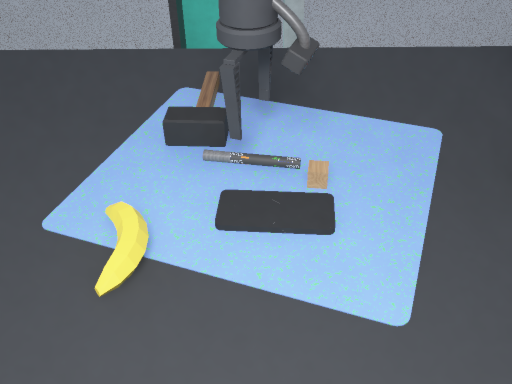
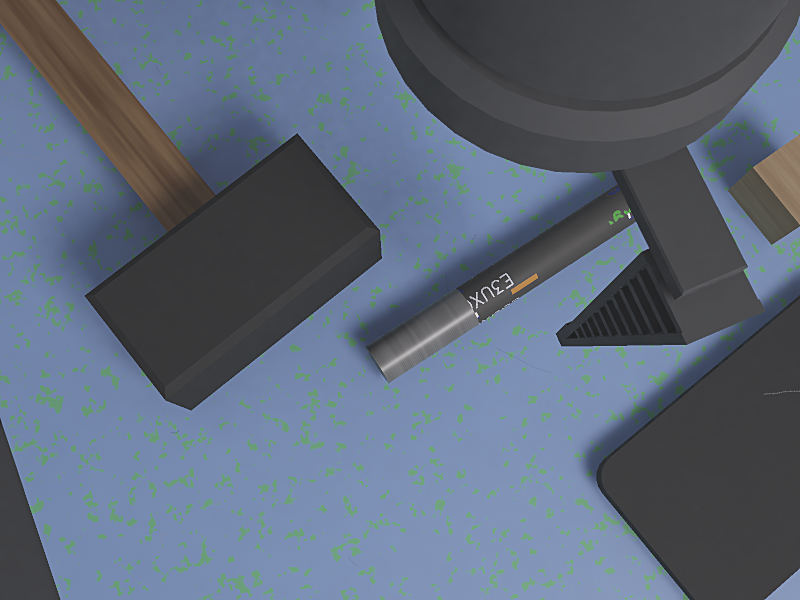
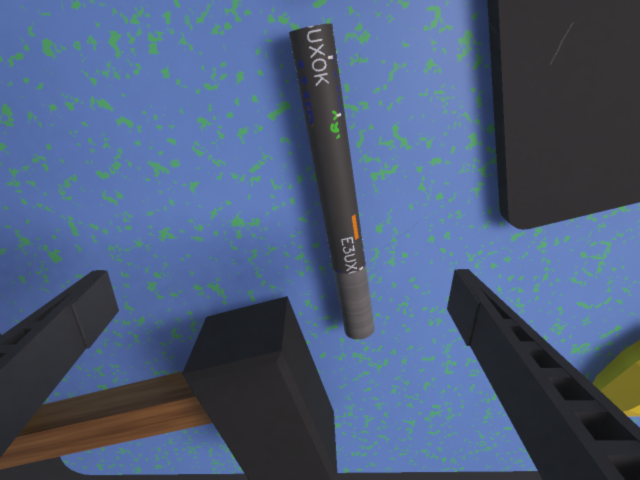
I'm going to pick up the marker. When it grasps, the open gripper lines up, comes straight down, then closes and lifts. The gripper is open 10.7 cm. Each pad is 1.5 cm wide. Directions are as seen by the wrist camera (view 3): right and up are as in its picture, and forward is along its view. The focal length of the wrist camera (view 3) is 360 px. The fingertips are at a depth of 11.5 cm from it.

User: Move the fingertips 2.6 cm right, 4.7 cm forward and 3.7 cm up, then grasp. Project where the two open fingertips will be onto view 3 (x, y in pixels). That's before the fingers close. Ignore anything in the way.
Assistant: [232, 192] and [470, 192]

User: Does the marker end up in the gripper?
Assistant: Yes

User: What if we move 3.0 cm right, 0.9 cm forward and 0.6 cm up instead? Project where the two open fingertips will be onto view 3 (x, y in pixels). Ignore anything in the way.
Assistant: [217, 269] and [528, 268]

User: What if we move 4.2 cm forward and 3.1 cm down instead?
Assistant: [169, 349] and [415, 347]
